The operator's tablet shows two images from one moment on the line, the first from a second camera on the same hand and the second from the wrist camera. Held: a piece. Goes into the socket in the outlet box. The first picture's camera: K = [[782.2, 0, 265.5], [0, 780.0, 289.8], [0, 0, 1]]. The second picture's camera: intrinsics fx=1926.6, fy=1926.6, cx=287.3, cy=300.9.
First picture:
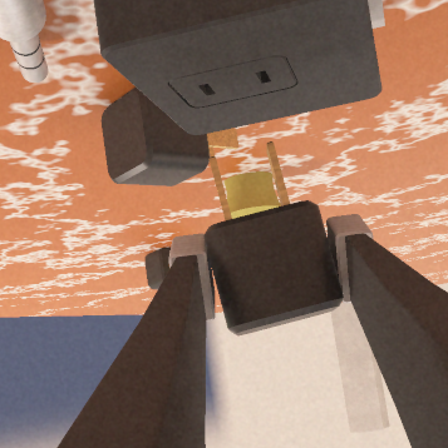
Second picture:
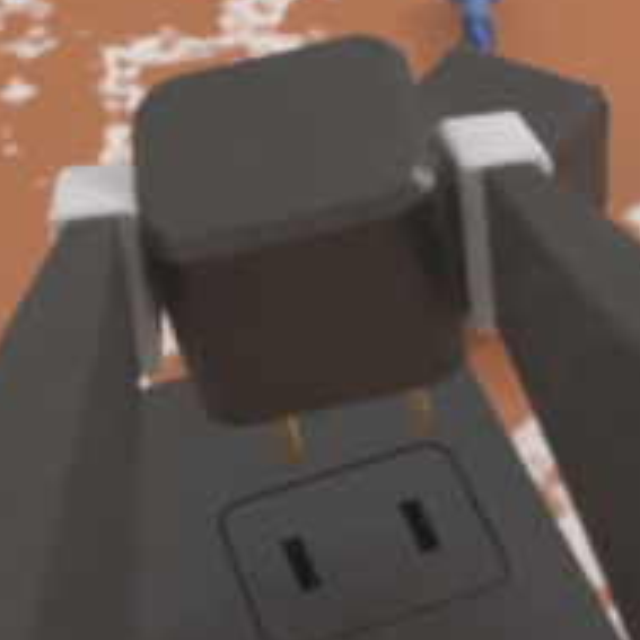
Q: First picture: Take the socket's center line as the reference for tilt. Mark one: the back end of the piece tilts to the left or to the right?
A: right
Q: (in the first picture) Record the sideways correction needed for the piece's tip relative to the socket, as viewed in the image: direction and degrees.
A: Right, 6°
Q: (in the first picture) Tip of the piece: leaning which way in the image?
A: Left
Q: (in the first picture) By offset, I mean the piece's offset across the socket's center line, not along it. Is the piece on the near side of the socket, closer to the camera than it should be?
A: No
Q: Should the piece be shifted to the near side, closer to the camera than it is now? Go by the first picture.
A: Yes
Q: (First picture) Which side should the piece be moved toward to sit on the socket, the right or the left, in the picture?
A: right
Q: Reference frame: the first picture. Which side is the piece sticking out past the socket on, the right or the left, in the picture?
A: left
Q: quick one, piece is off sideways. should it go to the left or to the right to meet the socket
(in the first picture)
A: to the right
